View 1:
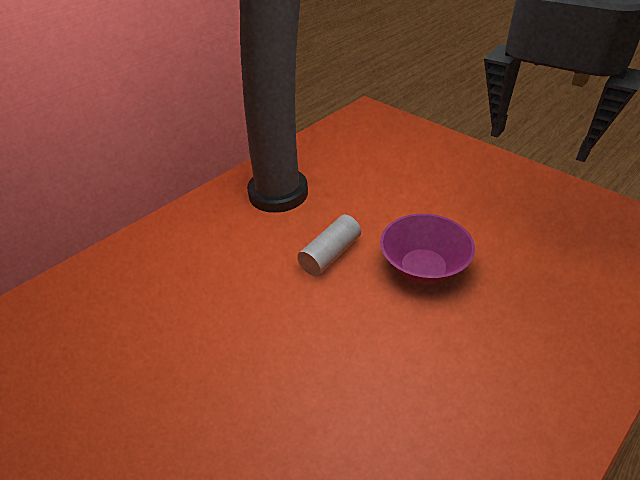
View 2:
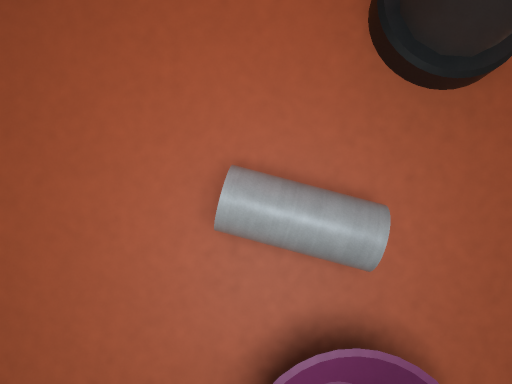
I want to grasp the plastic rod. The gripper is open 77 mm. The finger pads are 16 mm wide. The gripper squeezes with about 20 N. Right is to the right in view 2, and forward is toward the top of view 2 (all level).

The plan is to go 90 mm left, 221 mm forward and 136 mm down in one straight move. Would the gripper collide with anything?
No.
